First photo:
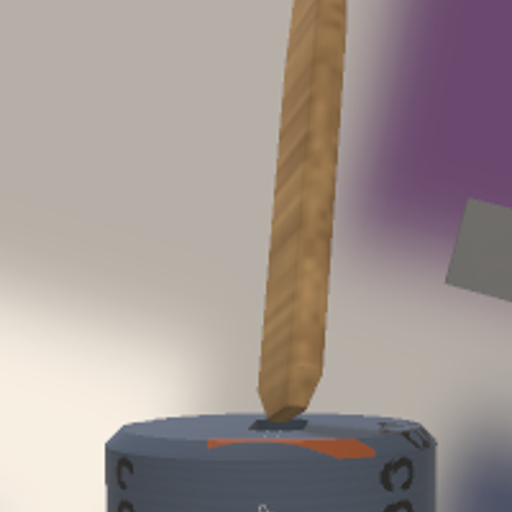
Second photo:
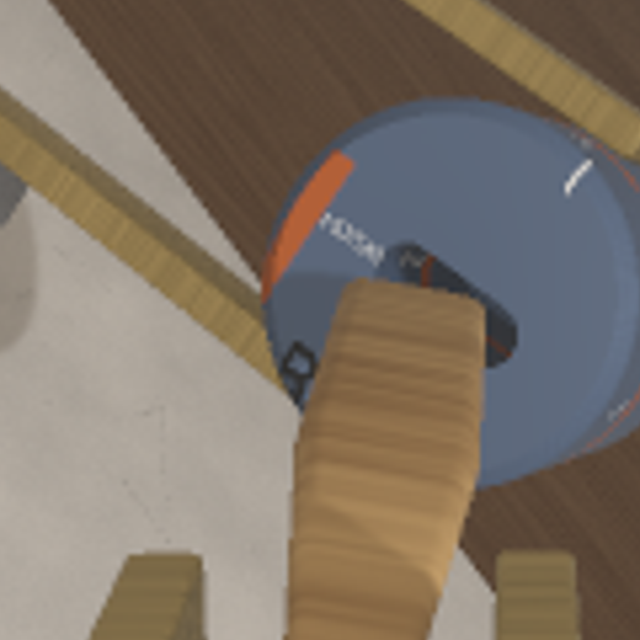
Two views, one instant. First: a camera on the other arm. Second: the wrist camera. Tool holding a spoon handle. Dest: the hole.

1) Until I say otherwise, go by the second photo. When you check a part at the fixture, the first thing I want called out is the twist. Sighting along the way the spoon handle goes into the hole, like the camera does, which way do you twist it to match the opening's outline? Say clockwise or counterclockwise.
clockwise
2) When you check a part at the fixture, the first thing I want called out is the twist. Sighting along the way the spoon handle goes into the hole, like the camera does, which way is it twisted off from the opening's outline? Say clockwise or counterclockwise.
counterclockwise
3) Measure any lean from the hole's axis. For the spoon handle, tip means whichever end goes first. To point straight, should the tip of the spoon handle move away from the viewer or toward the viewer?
toward
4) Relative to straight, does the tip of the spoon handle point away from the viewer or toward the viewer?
away
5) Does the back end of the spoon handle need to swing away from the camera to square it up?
Yes
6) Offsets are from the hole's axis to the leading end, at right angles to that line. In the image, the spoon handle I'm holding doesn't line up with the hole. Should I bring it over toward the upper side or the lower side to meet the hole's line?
lower
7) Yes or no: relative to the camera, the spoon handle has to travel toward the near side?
Yes
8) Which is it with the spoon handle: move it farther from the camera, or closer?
Move it closer to the camera, 2.8 mm.
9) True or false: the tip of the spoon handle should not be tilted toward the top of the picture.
True
